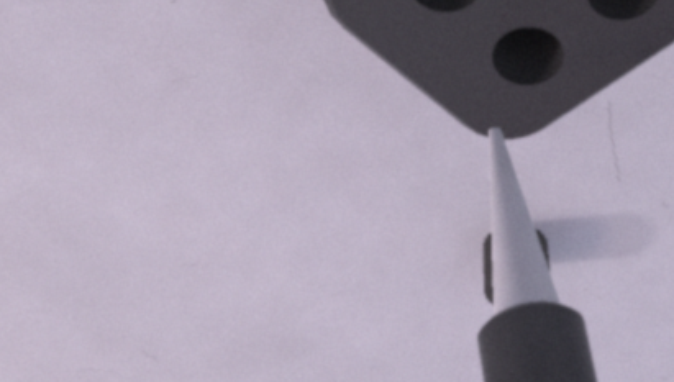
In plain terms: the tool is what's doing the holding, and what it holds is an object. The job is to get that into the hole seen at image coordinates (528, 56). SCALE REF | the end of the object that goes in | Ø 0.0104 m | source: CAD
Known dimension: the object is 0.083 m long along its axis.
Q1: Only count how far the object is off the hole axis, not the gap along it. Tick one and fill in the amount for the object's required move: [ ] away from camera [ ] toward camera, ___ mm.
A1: Toward camera, 4.4 mm
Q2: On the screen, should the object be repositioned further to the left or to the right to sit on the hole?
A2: It should be repositioned further to the right.
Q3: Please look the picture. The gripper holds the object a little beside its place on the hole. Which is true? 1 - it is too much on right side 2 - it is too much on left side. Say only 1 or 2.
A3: 2
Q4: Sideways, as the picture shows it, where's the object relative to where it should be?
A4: Too far left
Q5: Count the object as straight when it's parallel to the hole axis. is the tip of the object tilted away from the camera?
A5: no
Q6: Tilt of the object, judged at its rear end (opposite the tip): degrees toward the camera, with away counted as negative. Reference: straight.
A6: -7°
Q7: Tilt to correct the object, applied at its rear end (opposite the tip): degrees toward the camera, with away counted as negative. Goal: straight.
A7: 7°
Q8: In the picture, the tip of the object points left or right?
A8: left
